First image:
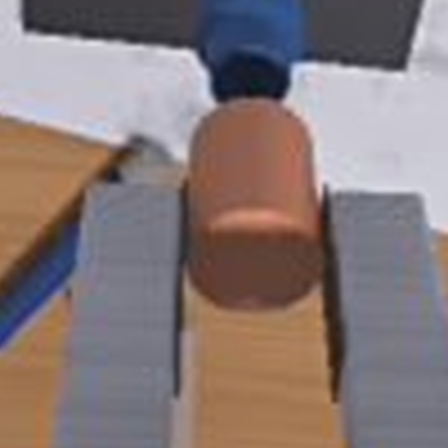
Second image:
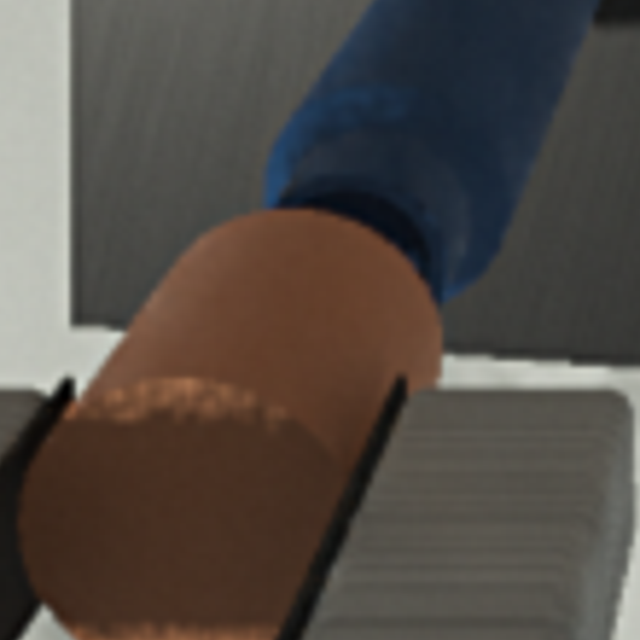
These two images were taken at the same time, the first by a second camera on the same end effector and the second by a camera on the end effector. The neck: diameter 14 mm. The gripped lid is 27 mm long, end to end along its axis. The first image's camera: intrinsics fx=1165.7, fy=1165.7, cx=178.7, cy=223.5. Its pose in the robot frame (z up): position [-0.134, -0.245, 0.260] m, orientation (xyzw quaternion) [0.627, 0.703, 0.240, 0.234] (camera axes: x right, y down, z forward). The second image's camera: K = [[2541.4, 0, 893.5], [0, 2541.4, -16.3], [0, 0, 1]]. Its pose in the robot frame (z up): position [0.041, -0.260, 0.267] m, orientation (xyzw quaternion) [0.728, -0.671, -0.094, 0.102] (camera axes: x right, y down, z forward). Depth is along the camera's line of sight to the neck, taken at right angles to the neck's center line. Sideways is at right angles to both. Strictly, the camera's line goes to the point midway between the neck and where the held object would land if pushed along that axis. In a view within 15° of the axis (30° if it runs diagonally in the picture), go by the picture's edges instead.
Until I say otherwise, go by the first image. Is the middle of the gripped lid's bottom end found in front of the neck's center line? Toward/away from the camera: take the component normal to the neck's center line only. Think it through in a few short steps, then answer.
The first image: leading end at (250, 148), neck at (249, 82)
The second image: leading end at (299, 343), neck at (351, 263)
Let g be the gap along the axis, d the offset away from the first image's camera, and s the offset to the right in the first image
s ≈ -0.2 mm
In the first image it looks 10.2 mm out along the axis: 0.53 g + 0.85 d = 10.2
In the second image it looks 6.1 mm out along the axis: 0.42 g - 0.75 d + 0.51 s = 6.1
Solving: g = 17.1 mm, d = 1.3 mm
So: No

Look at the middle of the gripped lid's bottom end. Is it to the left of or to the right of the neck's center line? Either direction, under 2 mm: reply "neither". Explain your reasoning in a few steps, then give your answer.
Leading end at (250, 148), neck at (249, 82)
Gap along the axis ≈ 17.0 mm
Pushed straight on, it lands at (248, 88)
Its miss has a component of 1.3 px to the left
Scale that way ≈ 6.06 px/mm
Offset = 1.3 / 6.06 = 0.2 mm
So: neither

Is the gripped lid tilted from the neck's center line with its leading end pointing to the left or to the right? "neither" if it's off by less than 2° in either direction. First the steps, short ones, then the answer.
Leading end at (250, 148)
20 mm back along its center line: (253, 232)
If it were straight, that would be at (253, 231)
The difference has a component of 0.2 px to the left
At about 7.09 px/mm, that's 0.2 / 7.09 = 0.0 mm
Its rear end leans asin(0.0 / 20) = 0° that way
So: neither
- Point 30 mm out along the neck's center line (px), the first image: (253, 193)
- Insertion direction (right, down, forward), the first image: [0.03, -0.63, 0.77]
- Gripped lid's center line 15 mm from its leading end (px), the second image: (242, 443)
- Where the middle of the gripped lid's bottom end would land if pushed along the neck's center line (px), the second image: (352, 246)

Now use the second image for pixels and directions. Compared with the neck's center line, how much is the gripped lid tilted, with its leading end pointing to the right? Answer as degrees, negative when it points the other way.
0
